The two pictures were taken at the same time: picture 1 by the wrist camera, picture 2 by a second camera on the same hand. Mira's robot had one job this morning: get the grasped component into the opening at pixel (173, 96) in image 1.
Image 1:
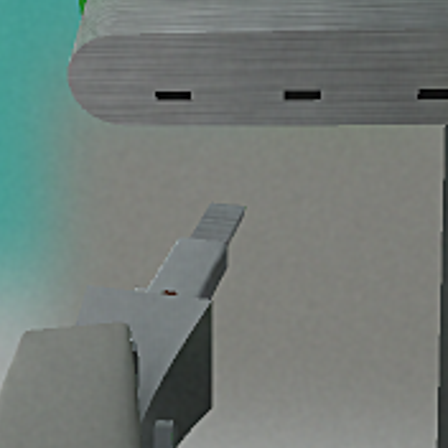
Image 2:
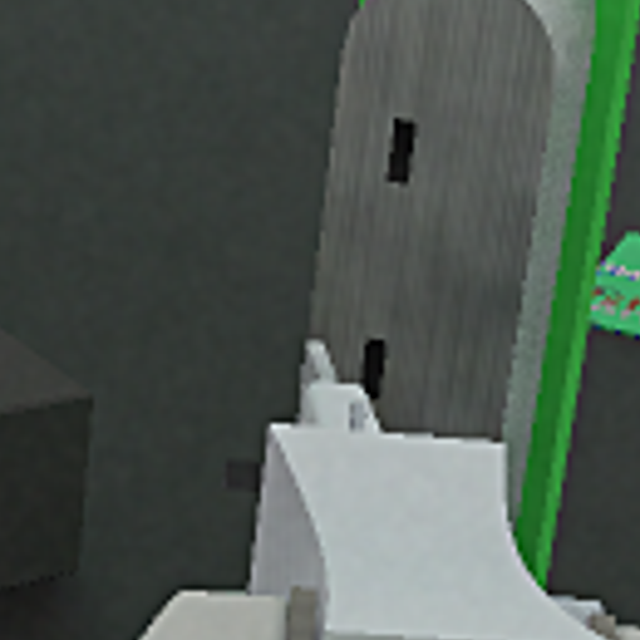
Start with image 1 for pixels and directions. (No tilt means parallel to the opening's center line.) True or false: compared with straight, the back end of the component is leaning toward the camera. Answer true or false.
true

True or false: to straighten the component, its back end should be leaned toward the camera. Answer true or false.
false

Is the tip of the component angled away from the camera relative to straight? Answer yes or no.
yes

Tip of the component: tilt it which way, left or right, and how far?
11° to the left

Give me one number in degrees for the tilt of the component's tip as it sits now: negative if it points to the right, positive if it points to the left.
-11°

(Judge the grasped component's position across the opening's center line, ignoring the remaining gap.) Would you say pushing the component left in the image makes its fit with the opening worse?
No

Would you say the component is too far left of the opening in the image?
No

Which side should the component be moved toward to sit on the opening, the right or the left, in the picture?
left

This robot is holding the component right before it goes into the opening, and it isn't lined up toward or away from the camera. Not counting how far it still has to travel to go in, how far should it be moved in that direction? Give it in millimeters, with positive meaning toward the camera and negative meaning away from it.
-2 mm
